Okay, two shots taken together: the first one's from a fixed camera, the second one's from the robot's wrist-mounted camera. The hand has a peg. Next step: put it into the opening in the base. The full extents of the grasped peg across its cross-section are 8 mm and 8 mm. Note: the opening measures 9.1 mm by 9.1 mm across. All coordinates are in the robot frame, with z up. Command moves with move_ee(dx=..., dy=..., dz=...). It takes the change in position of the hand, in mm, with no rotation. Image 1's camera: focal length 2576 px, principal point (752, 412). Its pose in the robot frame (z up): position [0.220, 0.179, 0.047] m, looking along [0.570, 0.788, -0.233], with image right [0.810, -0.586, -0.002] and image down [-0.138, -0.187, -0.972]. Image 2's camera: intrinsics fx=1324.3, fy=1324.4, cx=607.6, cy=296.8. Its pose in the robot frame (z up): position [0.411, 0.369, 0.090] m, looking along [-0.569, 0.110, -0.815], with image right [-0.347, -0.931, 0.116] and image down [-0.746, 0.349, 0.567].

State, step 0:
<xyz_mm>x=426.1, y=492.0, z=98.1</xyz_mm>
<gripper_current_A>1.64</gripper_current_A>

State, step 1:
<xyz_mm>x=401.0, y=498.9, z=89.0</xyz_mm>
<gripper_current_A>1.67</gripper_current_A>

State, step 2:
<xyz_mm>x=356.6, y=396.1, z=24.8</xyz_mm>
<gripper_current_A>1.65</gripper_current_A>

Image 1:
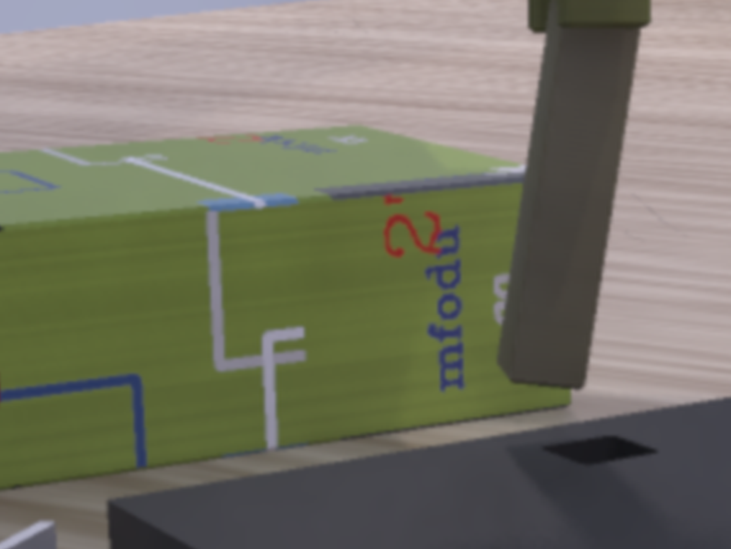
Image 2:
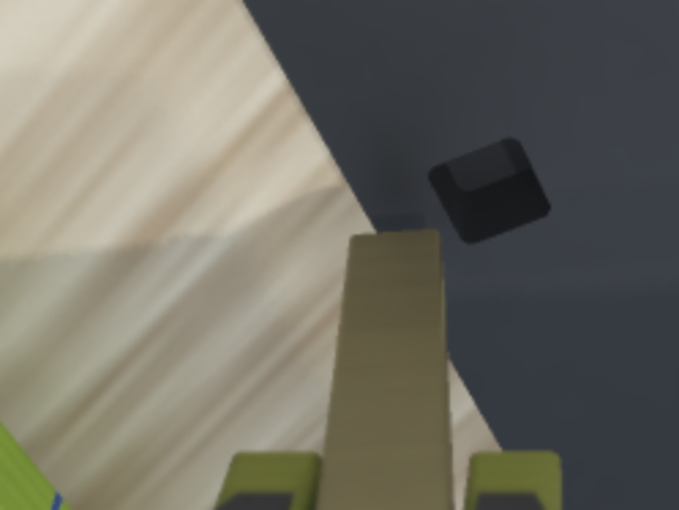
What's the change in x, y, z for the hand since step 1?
x=-44.4, y=-102.8, z=-64.2
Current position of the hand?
x=356.6, y=396.1, z=24.8
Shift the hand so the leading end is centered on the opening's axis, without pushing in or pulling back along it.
move_ee(dx=1.0, dy=-9.7, dz=0.0)
